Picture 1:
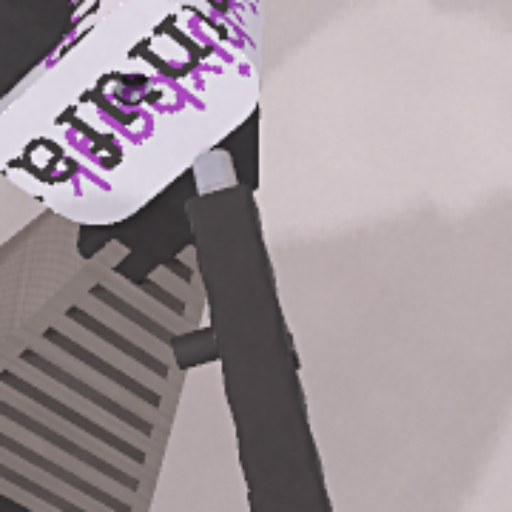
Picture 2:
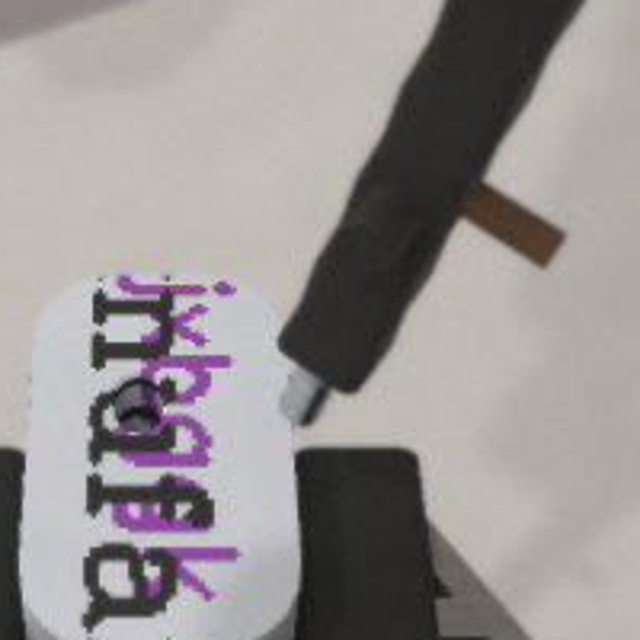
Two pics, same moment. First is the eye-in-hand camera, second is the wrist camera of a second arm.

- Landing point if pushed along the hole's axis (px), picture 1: [211, 156]
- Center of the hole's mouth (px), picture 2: [139, 402]
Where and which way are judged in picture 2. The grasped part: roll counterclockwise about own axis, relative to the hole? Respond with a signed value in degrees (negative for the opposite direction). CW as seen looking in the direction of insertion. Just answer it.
-33
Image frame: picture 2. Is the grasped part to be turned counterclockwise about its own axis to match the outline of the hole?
Yes
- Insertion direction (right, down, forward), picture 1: [-0.04, -0.73, 0.69]
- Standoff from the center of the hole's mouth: 1 mm
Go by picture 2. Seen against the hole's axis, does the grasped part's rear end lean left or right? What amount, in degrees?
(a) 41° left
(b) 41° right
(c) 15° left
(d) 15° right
d
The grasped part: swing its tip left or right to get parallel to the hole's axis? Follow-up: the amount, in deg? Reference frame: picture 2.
Right, 15°
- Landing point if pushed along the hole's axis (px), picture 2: [302, 409]
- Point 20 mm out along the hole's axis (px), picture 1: [114, 238]
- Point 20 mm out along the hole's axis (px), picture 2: [135, 179]
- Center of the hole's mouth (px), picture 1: [133, 91]
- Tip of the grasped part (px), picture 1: [211, 160]
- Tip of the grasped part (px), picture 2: [302, 404]
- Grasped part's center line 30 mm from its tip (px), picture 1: [273, 428]
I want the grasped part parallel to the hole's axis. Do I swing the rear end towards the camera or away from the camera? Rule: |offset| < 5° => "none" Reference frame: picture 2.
none
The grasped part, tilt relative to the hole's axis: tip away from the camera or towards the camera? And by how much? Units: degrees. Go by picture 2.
Towards, 2°
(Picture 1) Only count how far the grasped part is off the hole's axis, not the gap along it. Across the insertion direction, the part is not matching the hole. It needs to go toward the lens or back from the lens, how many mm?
Toward the lens, 6 mm.
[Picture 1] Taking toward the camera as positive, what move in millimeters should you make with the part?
6 mm
